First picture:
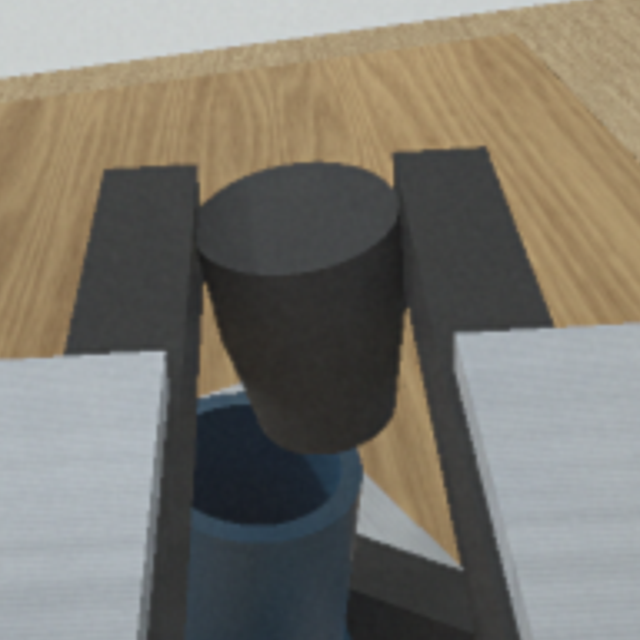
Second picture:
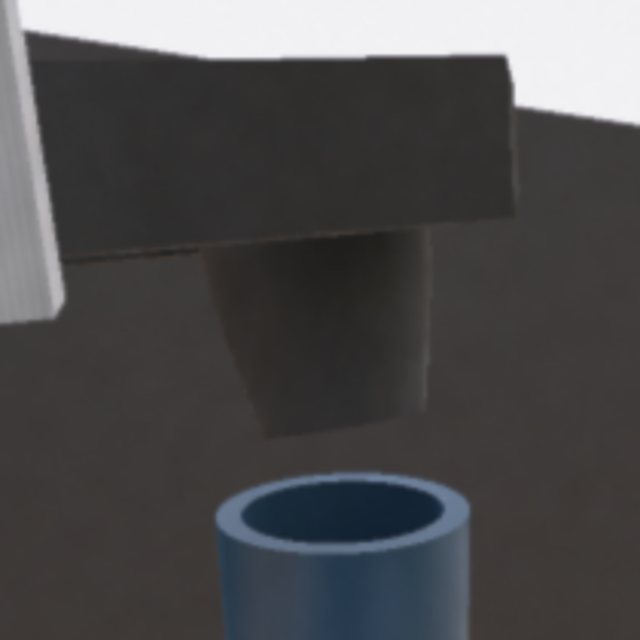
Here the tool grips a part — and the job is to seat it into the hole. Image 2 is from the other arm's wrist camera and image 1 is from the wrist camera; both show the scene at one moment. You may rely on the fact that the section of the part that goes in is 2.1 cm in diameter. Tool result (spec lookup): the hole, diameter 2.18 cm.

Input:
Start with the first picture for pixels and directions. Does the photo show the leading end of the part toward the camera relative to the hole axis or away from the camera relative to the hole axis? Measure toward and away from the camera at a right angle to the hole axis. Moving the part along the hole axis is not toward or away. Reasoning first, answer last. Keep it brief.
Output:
The first picture: leading end at (327,406), hole at (252,461)
The second picture: leading end at (343,423), hole at (342,509)
Let g be the gap along the axis, d the offset away from the first picture's camera, and s the offset to the right in the first picture
s ≈ 8.2 mm
In the first picture it looks 6.8 mm out along the axis: 0.76 g + 0.65 d - 0.02 s = 6.8
In the second picture it looks 0.4 mm across the axis (right is positive): 0.93 d + 0.36 s = 0.4
Solving: g = 11.5 mm, d = -2.7 mm
=> toward
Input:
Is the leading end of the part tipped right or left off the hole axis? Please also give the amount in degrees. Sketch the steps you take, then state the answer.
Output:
Leading end at (327,406)
20 mm back along its center line: (303,263)
If it were straight, that would be at (343,258)
The difference has a component of 39.8 px left
At about 9.21 px/mm, that's 39.8 / 9.21 = 4.3 mm
Its tail end leans asin(4.3 / 20) = 12° that way, so its leading end points right
=> right, 12°
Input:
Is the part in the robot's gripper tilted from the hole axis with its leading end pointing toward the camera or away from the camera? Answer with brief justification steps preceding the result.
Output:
If it were straight, the part would be seen about 52° from end-on
It's seen about 50° from end-on
Its tail end leans 52 - 50 = 2° toward the camera, so its leading end points away from the camera
=> away
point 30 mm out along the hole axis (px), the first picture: (269,249)
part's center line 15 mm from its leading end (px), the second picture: (317,262)
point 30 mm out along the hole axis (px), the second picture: (332,211)
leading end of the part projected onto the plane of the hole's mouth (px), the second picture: (346,536)
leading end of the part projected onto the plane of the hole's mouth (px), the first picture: (318,484)
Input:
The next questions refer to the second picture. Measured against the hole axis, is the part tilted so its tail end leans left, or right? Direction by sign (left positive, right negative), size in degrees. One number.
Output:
+7
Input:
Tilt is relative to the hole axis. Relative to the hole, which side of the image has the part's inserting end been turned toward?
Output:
Right
